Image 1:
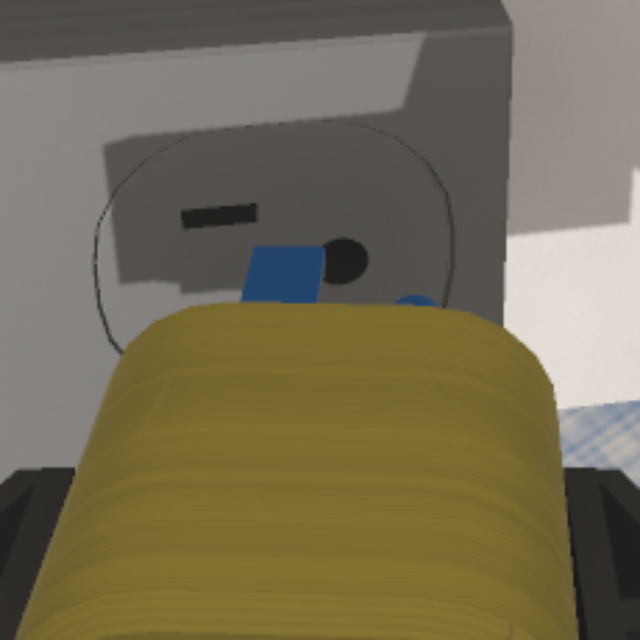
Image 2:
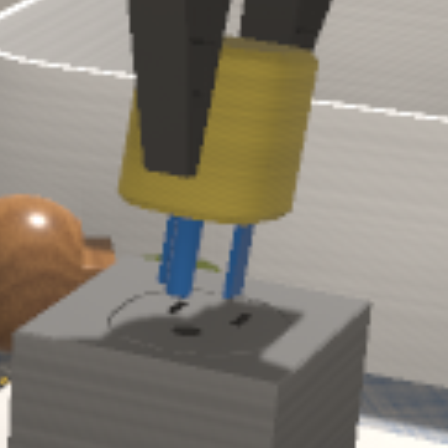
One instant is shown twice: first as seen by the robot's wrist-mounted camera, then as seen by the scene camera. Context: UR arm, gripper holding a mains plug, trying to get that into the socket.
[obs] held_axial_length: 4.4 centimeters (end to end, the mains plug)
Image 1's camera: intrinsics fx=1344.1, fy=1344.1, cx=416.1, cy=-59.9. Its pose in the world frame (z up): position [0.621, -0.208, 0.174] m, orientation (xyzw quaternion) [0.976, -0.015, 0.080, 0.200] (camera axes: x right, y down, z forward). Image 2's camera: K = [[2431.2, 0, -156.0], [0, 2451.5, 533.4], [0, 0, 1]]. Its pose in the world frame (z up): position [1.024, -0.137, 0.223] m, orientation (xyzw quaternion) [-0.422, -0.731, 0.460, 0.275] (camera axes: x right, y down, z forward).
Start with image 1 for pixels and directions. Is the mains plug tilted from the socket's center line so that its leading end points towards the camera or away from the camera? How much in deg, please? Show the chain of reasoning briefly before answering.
If it were straight, the mains plug would be seen about 39° from end-on
It's seen about 37° from end-on
Its rear end leans 39 - 37 = 2° towards the camera, so its leading end points away from the camera
Answer: away, 2°

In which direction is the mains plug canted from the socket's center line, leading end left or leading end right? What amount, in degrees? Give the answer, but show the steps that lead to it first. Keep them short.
Leading end at x=350, y=311
30 mm back along its center line: x=315, y=584
If it were straight, that would be at x=401, y=588
The difference has a component of 84.3 px left
At about 14.57 px/mm, that's 84.3 / 14.57 = 5.8 mm
Its rear end leans asin(5.8 / 30) = 11° that way, so its leading end points right
Answer: right, 11°

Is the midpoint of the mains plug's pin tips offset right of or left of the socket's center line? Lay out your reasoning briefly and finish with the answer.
Leading end at x=350, y=311, socket at x=278, y=267
Gap along the axis ≈ 7.3 mm
Pushed straight in, it lands at x=340, y=262
Its miss has a component of 62.6 px right
Scale that way ≈ 10.68 px/mm
Offset = 62.6 / 10.68 = 5.9 mm
Answer: right
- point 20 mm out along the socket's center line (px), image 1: x=295, y=419
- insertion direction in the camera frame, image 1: [-0.16, -0.39, 0.91]
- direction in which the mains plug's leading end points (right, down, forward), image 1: [0.03, -0.37, 0.93]
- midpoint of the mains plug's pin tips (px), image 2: x=189, y=292
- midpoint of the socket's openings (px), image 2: x=198, y=321
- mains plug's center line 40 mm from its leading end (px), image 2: x=228, y=67
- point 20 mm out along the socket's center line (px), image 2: x=207, y=215
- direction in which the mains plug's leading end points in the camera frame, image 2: [-0.13, 0.95, 0.27]
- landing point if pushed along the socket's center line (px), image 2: x=186, y=331

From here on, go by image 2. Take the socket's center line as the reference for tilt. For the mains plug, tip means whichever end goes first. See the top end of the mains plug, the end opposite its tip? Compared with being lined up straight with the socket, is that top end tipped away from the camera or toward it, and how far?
Away from the camera, 10 degrees.

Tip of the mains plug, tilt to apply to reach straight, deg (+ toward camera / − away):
-10°
